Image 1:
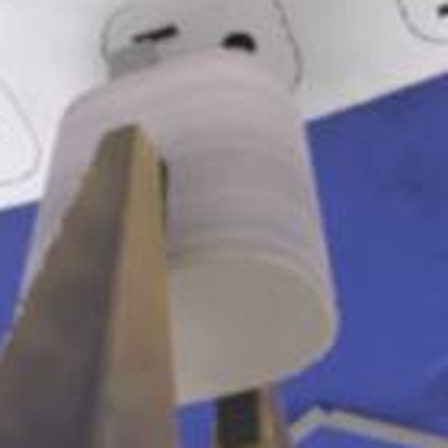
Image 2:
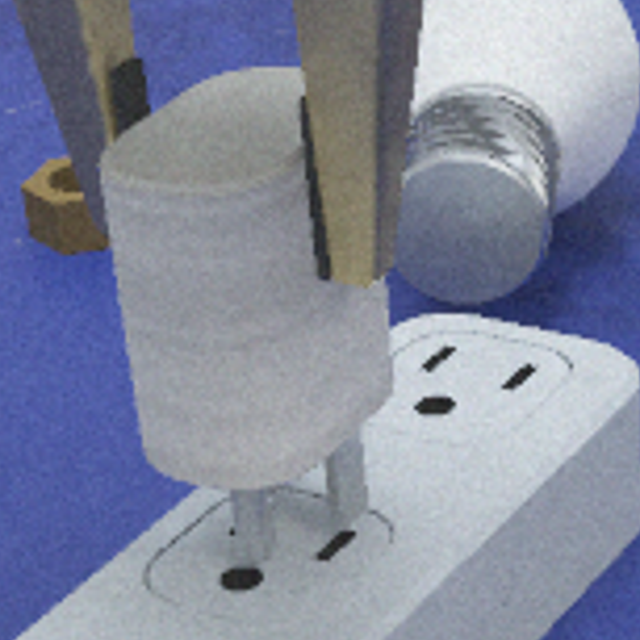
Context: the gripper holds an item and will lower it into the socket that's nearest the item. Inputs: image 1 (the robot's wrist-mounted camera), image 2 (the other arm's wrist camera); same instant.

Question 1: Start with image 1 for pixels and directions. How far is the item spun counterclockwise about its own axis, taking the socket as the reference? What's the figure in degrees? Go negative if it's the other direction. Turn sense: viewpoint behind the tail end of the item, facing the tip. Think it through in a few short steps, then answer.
Across its tip, its midline runs from (131,86) to (231,52)
Matched to the socket, that would run from (131,85) to (231,53)
So it's rolled about 2° counterclockwise
=> 2
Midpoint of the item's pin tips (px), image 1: (180,70)
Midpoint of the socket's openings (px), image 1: (202,59)
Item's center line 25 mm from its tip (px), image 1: (178,174)
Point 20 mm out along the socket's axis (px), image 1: (203,137)
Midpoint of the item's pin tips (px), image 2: (284,530)
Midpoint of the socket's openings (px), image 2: (269,554)
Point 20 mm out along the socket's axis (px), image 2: (250,411)
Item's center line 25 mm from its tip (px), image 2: (262,350)
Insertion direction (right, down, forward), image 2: [0.12, 0.82, 0.55]
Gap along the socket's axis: 1.4 mm
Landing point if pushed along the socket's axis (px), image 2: (285,540)
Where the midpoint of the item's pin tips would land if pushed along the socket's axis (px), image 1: (180,65)
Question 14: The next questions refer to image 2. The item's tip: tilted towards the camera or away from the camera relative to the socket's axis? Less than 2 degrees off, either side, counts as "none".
none
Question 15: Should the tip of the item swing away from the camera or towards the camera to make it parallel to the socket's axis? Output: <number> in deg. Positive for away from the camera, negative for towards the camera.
0
